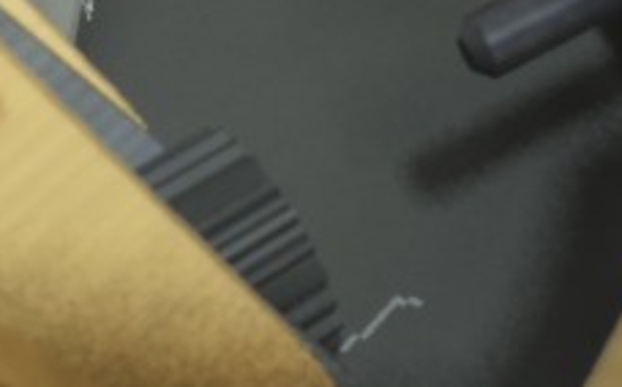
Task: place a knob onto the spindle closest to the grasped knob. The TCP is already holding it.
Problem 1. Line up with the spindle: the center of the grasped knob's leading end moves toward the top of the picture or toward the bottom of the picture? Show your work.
Leading end at (268, 241), spindle at (466, 54)
Gap along the axis ≈ 19.2 mm
Pushed straight on, it lands at (479, 128)
Its miss has a component of 71.3 px toward the bottom of the picture
Scale that way ≈ 12.26 px/mm
Offset = 71.3 / 12.26 = 5.8 mm
Answer: up
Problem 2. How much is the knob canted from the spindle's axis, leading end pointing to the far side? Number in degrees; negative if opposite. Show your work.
If it were straight, the knob would be seen about 82° from end-on
It's seen about 75° from end-on
Its back end leans 82 - 75 = 7° to the near side, so its leading end points to the far side
Answer: +7
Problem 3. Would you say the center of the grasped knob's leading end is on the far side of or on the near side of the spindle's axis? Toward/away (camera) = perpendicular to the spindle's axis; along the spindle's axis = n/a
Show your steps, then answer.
Leading end at (268, 241), spindle at (466, 54)
Gap along the axis ≈ 19.2 mm
Pushed straight on, it lands at (479, 128)
Its miss has a component of 22.0 px to the far side
Scale that way ≈ 2.98 px/mm
Offset = 22.0 / 2.98 = 7.4 mm
Answer: far side
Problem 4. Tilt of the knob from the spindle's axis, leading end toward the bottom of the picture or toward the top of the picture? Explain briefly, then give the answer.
Leading end at (268, 241)
10 mm back along its center line: (157, 310)
If it were straight, that would be at (151, 304)
The difference has a component of 7.5 px toward the bottom of the picture
At about 12.96 px/mm, that's 7.5 / 12.96 = 0.6 mm
Its back end leans asin(0.6 / 10) = 3° that way, so its leading end points toward the top of the picture
Answer: up
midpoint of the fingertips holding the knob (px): (171, 377)
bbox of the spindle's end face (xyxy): [456, 37, 476, 72]
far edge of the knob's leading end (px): (239, 256)
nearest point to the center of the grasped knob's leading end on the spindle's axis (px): (247, 168)
